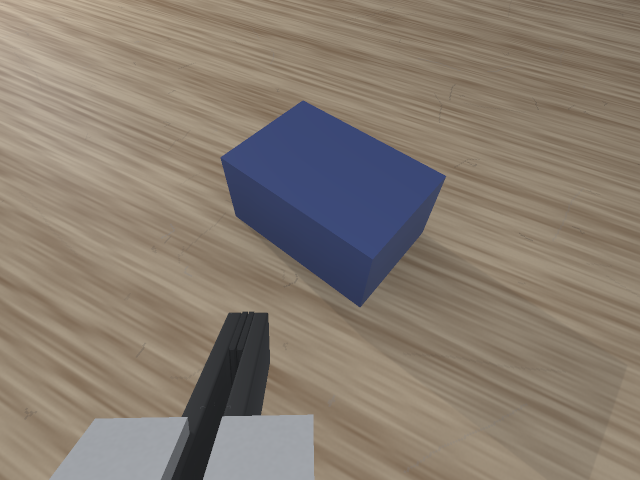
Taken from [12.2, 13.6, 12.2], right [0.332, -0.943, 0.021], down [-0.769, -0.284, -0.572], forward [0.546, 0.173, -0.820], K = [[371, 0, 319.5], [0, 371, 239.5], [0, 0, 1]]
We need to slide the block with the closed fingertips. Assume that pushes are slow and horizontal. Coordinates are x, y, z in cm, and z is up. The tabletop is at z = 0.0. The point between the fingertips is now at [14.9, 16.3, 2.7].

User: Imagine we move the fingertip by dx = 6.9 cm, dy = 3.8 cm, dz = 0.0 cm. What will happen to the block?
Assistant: It slides, and turns clockwise by about 25° (seen from above).

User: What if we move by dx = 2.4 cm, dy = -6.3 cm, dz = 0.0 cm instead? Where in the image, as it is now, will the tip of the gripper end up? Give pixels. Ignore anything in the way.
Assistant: [502, 333]

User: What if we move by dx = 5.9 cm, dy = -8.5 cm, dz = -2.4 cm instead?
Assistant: [543, 289]

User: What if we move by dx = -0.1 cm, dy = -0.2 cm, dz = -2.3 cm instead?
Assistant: [265, 368]

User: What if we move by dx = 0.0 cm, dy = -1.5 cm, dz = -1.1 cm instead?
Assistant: [305, 368]

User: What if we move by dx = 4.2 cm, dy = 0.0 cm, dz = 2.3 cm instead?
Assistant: [305, 166]
